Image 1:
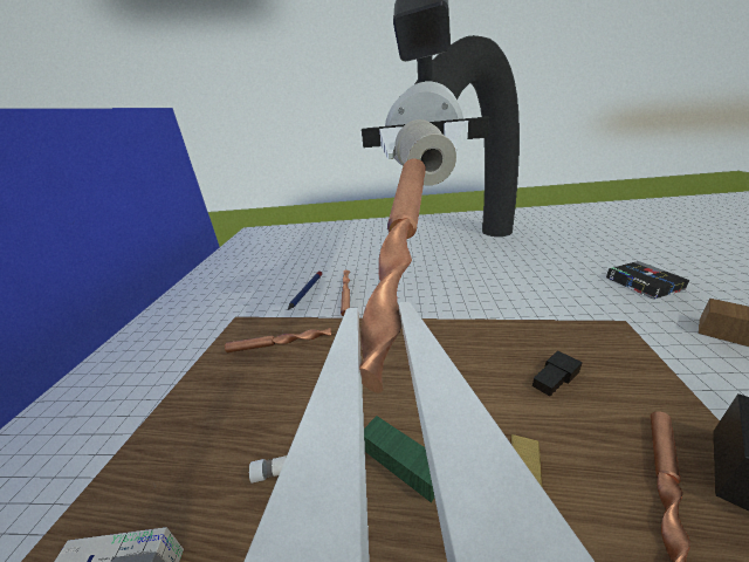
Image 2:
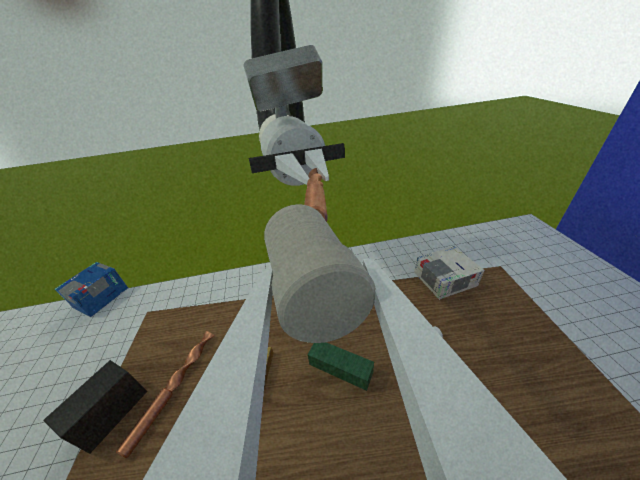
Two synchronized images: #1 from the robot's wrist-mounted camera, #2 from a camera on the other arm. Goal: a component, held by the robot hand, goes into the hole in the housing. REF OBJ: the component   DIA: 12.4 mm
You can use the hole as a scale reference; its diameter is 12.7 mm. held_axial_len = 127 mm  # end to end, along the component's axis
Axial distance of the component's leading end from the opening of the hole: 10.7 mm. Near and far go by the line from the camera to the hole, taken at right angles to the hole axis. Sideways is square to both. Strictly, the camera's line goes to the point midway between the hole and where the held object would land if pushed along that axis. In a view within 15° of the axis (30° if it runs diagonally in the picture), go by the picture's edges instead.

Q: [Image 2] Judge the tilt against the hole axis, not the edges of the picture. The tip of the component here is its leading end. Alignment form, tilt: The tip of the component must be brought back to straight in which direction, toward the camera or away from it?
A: The tip must be brought back 14° away from the camera.
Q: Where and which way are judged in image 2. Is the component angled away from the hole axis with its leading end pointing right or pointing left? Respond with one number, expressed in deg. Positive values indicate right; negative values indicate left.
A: -11
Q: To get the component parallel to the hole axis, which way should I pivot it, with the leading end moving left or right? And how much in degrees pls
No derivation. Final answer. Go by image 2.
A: right, 11°
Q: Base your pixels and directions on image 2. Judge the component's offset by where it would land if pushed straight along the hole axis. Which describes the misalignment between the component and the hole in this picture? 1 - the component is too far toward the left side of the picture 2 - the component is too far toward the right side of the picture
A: 2
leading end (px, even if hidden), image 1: (414, 169)
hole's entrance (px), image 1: (431, 160)
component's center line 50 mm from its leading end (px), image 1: (403, 219)
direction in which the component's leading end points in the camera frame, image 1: [0.19, -0.69, 0.70]
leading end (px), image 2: (315, 218)
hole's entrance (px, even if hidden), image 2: (296, 233)
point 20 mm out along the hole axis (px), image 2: (287, 215)
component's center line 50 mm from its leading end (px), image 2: (315, 194)
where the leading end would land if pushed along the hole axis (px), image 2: (321, 228)
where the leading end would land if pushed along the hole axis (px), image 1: (410, 164)
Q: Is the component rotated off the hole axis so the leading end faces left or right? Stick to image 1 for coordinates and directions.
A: right
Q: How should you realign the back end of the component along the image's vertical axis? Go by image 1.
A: Tilt it up
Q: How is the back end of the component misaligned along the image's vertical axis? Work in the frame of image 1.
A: Tilted down
